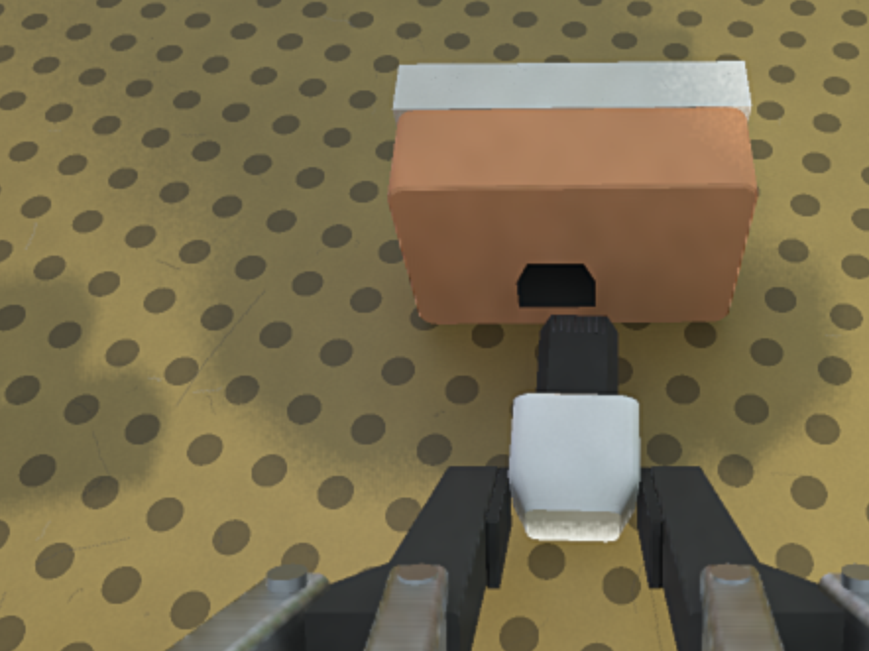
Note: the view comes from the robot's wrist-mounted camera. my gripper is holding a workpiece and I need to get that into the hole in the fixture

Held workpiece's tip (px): [579, 335]
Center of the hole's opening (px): [556, 286]
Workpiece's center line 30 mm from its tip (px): [574, 479]
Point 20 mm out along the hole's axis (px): [555, 373]
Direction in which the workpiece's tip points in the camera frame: [0.03, -0.85, 0.53]
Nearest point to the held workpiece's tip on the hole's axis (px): [555, 335]
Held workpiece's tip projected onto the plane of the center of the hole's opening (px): [578, 285]
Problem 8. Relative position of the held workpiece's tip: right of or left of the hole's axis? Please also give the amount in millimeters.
Right, 4.4 mm
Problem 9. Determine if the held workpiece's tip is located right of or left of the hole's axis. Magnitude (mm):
Right, 4.4 mm
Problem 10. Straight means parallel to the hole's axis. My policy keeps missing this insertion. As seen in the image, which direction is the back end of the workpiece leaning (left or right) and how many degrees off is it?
Left, 2 degrees
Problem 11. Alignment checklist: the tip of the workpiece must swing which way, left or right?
left
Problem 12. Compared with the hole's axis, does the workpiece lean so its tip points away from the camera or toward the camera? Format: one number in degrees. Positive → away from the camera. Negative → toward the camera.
0
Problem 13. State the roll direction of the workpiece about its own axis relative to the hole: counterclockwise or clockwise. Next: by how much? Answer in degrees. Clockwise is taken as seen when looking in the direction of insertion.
0 degrees
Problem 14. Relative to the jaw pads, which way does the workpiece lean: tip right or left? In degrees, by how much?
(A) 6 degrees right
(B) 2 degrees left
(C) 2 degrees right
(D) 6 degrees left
C
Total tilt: 2 degrees
